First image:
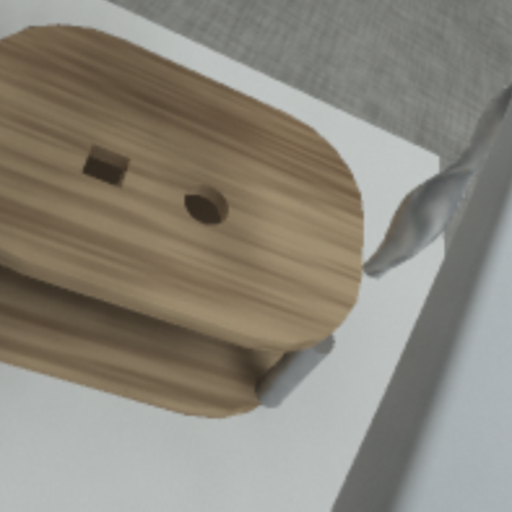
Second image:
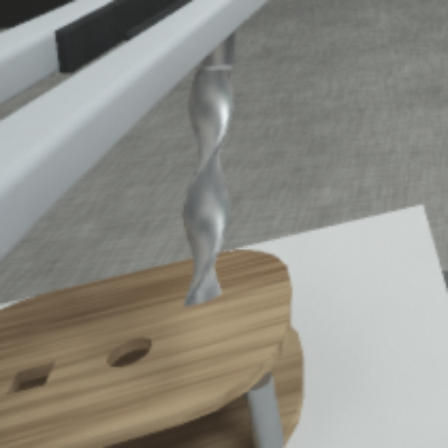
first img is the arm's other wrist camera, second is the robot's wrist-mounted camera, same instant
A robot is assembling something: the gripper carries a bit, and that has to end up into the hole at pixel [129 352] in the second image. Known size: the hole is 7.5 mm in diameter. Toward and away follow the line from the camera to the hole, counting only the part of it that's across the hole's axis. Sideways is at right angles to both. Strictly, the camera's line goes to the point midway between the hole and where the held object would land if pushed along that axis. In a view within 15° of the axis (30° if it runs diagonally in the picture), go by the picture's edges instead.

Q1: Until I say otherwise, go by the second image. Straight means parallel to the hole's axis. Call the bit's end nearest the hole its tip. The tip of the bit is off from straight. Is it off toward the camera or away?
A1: toward

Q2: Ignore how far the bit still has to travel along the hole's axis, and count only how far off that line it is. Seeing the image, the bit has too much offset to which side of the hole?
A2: The right

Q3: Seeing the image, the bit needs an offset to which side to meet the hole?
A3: The left

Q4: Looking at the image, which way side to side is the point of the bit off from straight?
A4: Left

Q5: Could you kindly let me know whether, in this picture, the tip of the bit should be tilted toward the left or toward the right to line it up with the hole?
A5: The tip should be tilted toward the right.

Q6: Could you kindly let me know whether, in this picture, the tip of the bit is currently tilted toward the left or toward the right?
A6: The tip is tilted toward the left.

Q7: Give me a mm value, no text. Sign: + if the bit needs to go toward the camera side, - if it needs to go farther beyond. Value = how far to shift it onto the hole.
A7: -24
